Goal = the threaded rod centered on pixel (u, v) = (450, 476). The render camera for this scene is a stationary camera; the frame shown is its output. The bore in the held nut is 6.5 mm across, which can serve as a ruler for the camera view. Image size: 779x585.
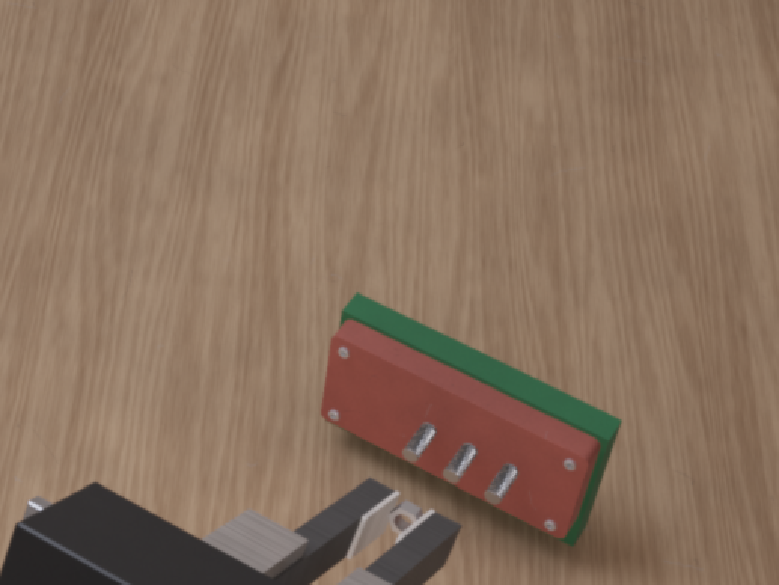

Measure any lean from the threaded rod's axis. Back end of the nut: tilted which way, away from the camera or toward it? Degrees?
Toward the camera, 14°
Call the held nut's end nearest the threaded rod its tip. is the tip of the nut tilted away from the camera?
yes
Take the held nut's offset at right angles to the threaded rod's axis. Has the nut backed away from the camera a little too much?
No
